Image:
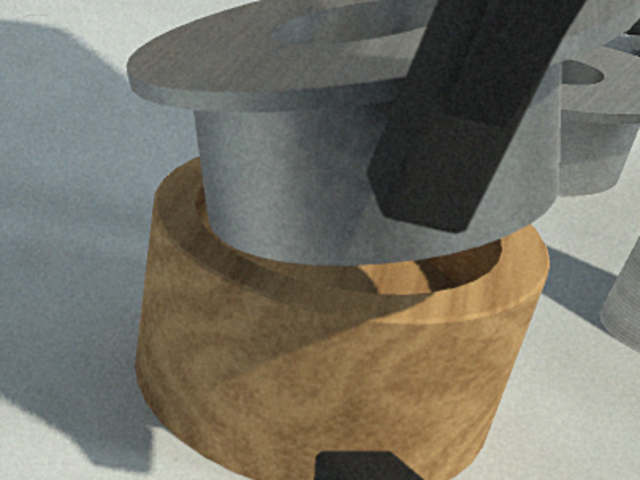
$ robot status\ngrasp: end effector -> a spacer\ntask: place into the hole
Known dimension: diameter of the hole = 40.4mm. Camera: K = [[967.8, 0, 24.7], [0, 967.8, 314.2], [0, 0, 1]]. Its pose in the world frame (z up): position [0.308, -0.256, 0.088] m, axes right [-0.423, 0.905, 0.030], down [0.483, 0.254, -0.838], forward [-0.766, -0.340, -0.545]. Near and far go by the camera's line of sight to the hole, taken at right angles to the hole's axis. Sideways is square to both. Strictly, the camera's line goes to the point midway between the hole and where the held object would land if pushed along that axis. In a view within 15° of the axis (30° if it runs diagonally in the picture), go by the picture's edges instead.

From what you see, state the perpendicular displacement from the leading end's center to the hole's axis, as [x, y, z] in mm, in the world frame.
[-12.6, -3.6, 0.0]
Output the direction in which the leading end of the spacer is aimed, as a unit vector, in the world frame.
[0.02, 0.27, -0.96]
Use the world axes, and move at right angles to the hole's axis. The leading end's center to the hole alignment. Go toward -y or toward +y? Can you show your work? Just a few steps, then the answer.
Move to the right ≈ -2.9 mm, along [-0.06, 1.00, 0.00]
Move away from the viewer ≈ 12.8 mm, along [-1.00, -0.06, 0.00]
y: -2.9 × 1.0 + 12.8 × -0.06 = -3.7 mm
So: -y
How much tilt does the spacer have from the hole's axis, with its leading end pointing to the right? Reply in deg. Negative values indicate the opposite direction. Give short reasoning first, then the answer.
Leading end at (372, 196)
20 mm back along its center line: (362, 28)
If it were straight, that would be at (414, 30)
The difference has a component of 51.3 px to the left
At about 9.48 px/mm, that's 51.3 / 9.48 = 5.4 mm
Its tail end leans asin(5.4 / 20) = 16° that way, so its leading end points to the right
So: 16
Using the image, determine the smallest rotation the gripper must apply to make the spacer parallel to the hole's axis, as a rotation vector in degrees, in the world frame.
[-16, 1, 0]
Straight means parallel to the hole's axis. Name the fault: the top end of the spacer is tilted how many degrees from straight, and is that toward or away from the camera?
2 degrees away from the camera
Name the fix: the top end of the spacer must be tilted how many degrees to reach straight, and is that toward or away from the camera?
2 degrees toward the camera
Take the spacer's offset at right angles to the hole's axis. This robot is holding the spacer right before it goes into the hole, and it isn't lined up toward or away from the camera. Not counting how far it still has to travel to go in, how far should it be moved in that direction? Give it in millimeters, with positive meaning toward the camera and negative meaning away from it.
-12.8 mm
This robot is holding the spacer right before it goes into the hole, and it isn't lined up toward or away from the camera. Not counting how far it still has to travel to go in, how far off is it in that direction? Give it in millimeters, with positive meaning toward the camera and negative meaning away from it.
+12.8 mm
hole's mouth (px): (343, 216)
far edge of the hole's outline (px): (358, 161)
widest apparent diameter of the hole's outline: 309 px
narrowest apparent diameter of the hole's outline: 128 px
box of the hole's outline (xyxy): [196, 156, 501, 293]
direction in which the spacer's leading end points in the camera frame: [0.21, 0.88, 0.42]
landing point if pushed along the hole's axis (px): (356, 263)
